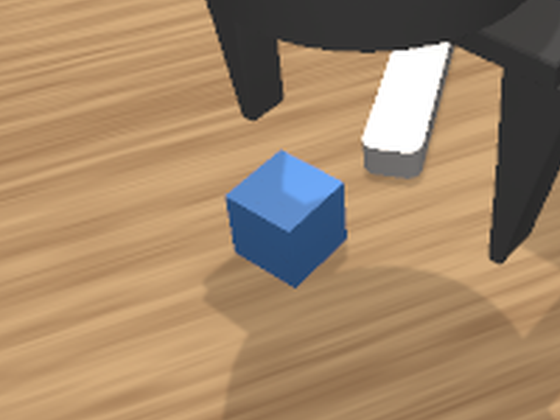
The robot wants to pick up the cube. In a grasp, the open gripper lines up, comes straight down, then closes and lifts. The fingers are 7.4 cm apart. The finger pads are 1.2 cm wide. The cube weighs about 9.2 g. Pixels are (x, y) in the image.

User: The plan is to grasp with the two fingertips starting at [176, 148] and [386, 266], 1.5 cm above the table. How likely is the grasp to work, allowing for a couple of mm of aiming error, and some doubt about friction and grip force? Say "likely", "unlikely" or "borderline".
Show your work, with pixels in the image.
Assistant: Way in: clear.
The fingers overlap it by 0.7 cm from their tips.
Width at the pads: 2.0 cm
Once gripped, the pads press on it head-on.
Weight: about 9.2 g
Center of mass: [288, 218], 0.1 cm horizontally from the middle of where it's gripped
The pads can hold that.
Answer: likely
